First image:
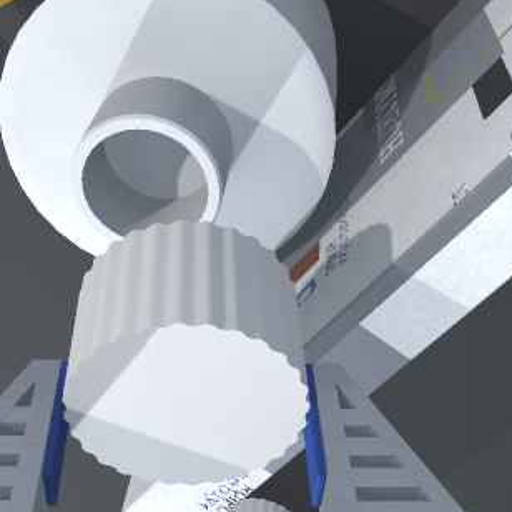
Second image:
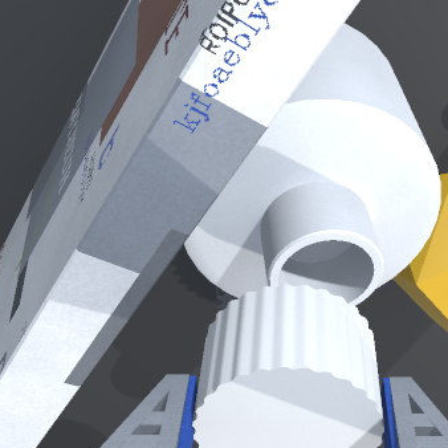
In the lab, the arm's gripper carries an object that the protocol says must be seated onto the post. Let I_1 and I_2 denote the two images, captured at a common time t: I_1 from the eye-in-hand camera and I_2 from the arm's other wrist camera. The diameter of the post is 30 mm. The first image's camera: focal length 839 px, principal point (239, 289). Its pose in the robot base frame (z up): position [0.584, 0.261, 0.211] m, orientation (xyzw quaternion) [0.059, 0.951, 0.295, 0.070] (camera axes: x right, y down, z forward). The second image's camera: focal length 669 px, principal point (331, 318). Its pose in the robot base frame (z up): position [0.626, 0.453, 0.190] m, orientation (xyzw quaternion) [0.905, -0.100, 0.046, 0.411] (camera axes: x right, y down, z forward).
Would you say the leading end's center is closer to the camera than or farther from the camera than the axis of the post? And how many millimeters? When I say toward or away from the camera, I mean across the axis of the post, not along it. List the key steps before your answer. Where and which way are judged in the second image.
The second image: leading end at (290, 349), post at (326, 277)
The first image: leading end at (188, 307), post at (144, 188)
Let g be the gap along the axis, d the offset away from the second image's camera, and s the offset to the right in the second image
s ≈ -11.6 mm
In the second image it looks 13.6 mm out along the axis: 0.71 g + 0.7 d + 0.03 s = 13.6
In the first image it looks 15.5 mm out along the axis: 0.51 g - 0.75 d + 0.43 s = 15.5
Solving: g = 27.9 mm, d = -8.4 mm
Answer: 8.4 mm closer
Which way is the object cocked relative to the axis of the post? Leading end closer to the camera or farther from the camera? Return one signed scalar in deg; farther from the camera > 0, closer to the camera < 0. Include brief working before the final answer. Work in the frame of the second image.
Leading end at (290, 349)
20 mm back along its center line: (289, 421)
If it were straight, that would be at (303, 427)
The difference has a component of 7.3 px closer to the camera
At about 2.82 px/mm, that's 7.3 / 2.82 = 2.6 mm
Its rear end leans asin(2.6 / 20) = 7° that way, so its leading end points farther from the camera
Answer: 7
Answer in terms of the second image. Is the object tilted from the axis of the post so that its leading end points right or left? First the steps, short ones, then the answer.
Leading end at (290, 349)
20 mm back along its center line: (289, 421)
If it were straight, that would be at (303, 427)
The difference has a component of 12.1 px left
At about 5.13 px/mm, that's 12.1 / 5.13 = 2.4 mm
Its rear end leans asin(2.4 / 20) = 7° that way, so its leading end points right
Answer: Right
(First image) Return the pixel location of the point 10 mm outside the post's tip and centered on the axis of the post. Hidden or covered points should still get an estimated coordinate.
(134, 214)
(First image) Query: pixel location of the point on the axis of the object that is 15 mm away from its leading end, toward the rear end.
(187, 372)
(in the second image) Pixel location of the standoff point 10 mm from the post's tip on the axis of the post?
(333, 305)
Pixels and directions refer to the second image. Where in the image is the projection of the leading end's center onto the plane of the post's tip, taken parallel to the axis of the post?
(276, 262)
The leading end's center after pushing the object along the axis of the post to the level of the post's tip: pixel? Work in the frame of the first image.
(209, 223)
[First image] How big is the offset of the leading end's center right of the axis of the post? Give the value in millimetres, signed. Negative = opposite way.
14.0
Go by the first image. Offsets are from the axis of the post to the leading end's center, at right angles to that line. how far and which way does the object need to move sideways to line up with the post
14.0 mm left
